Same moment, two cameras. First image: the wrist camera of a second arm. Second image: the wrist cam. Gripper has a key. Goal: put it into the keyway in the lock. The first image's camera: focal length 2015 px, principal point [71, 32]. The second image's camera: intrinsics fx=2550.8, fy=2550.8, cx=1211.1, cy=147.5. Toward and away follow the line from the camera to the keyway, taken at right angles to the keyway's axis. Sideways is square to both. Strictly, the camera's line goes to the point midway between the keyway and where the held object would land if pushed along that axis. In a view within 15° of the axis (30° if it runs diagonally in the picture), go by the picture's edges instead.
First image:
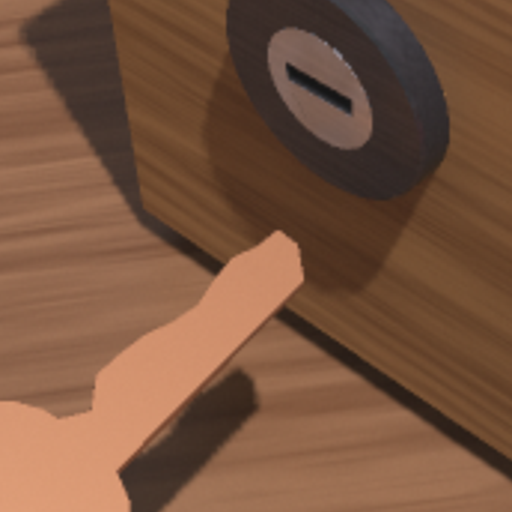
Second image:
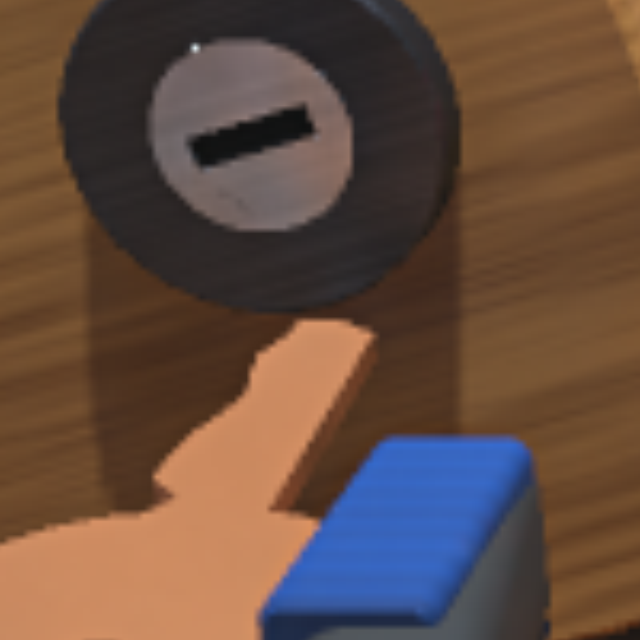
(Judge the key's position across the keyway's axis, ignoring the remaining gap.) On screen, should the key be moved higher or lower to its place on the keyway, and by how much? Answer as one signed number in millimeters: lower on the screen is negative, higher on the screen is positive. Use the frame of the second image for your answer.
+11.5 mm
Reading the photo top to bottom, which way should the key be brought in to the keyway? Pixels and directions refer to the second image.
Toward the top
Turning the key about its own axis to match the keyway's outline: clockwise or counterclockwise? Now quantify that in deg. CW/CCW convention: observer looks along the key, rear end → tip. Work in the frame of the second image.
17° counterclockwise
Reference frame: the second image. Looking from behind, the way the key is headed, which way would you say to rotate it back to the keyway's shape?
Counterclockwise.
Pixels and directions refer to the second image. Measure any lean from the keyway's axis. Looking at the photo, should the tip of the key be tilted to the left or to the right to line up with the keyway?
To the right.
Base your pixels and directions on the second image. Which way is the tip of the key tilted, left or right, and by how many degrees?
Left, 6 degrees
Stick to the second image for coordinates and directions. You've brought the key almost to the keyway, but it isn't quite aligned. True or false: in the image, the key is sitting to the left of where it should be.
False
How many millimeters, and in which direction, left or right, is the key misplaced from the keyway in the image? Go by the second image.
7.1 mm, right
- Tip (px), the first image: [286, 242]
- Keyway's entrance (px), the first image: [319, 89]
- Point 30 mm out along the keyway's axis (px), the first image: [114, 247]
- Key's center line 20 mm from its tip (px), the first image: [167, 360]
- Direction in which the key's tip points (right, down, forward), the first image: [0.66, -0.55, 0.51]
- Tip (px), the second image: [320, 333]
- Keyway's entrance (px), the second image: [251, 137]
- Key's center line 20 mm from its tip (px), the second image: [247, 444]
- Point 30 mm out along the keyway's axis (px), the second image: [81, 289]
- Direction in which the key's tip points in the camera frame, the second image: [-0.10, -0.29, 0.95]
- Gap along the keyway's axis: 10.0 mm
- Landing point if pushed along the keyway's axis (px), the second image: [364, 281]
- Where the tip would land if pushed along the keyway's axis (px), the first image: [349, 190]
